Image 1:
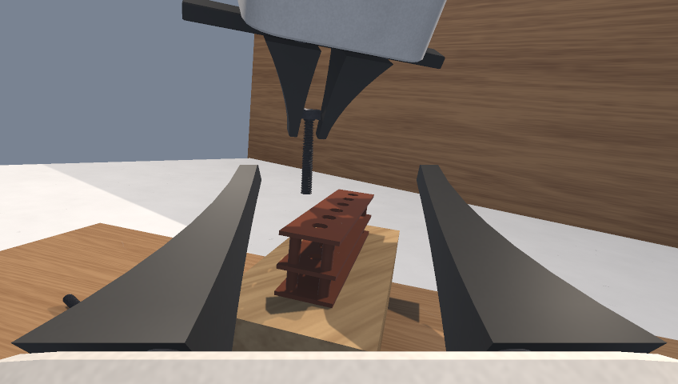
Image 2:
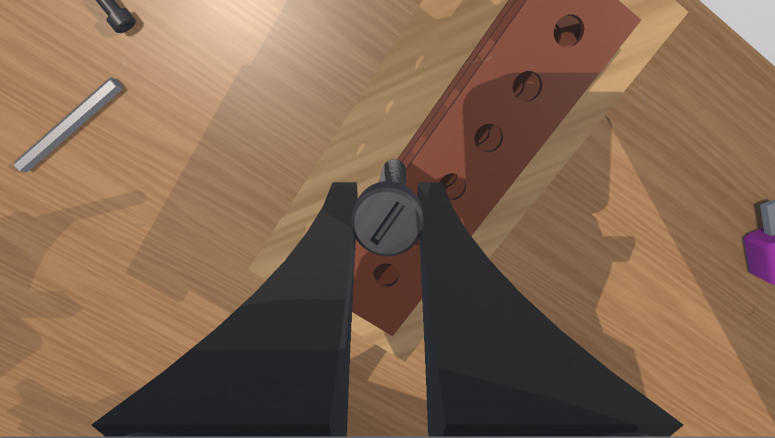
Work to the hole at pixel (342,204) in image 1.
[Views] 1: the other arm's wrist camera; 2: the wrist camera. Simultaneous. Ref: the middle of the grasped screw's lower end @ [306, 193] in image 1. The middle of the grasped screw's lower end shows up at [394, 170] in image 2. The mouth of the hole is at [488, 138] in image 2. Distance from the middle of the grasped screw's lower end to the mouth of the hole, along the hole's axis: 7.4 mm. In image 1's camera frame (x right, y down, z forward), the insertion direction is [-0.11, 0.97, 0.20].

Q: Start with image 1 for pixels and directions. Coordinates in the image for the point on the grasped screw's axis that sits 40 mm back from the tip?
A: [309, 115]
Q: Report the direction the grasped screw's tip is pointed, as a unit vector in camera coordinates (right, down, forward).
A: [-0.06, 0.98, 0.21]
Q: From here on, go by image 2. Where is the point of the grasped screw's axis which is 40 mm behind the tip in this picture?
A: [387, 217]
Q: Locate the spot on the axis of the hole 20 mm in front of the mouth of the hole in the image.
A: [509, 150]
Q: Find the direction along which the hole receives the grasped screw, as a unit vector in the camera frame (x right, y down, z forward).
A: [-0.01, -0.30, 0.95]
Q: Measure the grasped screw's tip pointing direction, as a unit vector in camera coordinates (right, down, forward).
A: [0.04, -0.29, 0.95]
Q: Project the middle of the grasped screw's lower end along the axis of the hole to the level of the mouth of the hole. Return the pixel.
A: [393, 164]
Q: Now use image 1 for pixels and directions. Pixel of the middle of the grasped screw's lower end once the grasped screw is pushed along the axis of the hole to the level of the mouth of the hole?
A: [304, 207]
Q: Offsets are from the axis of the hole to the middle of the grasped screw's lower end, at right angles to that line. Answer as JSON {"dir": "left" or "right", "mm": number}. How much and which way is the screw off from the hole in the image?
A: {"dir": "left", "mm": 20.6}
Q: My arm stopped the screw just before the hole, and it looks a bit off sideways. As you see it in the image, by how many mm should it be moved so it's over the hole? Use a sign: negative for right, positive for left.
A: -20.6 mm
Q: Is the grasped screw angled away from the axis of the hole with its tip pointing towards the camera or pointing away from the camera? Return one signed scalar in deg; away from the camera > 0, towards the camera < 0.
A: 1
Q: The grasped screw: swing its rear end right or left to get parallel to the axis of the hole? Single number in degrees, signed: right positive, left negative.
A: 3
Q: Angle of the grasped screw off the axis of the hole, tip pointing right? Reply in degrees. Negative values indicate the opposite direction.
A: 3
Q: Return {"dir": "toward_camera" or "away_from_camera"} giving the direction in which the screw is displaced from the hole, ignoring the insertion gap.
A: {"dir": "toward_camera"}
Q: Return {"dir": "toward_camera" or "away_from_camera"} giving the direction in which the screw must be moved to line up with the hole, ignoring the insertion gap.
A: {"dir": "away_from_camera"}
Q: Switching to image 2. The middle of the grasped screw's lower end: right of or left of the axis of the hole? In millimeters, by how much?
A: left, 24.5 mm
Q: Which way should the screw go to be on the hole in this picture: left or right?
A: right
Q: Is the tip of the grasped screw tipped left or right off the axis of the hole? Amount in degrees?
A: right, 3 deg
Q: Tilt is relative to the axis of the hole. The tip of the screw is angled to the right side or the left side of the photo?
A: It is angled to the right side.
